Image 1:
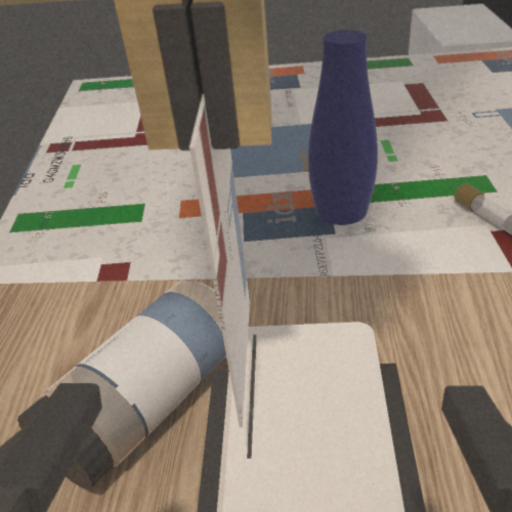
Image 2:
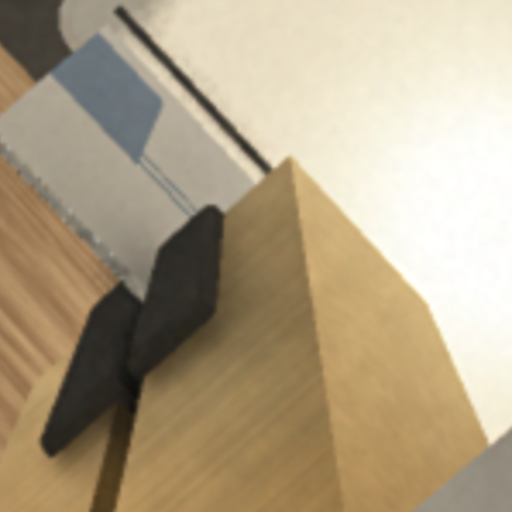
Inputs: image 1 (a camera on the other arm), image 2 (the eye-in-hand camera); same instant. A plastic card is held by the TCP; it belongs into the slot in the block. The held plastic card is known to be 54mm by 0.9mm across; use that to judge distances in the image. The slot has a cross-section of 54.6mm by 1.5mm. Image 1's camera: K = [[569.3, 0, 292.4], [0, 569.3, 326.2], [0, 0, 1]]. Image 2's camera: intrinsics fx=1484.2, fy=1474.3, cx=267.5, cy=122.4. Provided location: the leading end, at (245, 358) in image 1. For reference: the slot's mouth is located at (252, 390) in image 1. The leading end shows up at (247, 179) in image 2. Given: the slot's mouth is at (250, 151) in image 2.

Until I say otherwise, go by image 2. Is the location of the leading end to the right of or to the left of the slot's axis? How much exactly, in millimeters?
0.3 mm left
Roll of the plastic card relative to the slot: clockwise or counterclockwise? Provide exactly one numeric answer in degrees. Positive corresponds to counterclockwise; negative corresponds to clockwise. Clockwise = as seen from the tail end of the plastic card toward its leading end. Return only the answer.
0.0
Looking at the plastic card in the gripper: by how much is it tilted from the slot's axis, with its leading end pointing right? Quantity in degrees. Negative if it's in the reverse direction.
-0.2
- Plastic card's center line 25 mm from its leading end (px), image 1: (236, 300)
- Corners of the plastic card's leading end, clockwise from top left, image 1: (247, 305), (249, 305), (242, 423), (239, 423)
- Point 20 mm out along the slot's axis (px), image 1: (246, 349)
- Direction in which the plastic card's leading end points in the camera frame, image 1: [0.04, 0.72, 0.69]
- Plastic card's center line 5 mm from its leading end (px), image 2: (247, 186)
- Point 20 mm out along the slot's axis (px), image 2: (249, 177)
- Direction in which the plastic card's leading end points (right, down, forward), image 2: [-0.01, -0.15, 0.99]
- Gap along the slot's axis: 16.3 mm
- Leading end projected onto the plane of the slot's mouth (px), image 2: (248, 157)
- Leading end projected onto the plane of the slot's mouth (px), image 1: (249, 391)
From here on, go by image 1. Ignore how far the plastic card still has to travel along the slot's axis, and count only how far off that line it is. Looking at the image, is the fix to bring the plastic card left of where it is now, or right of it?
The fix is to bring it right.
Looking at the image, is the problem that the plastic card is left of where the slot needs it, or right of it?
It's left of it.
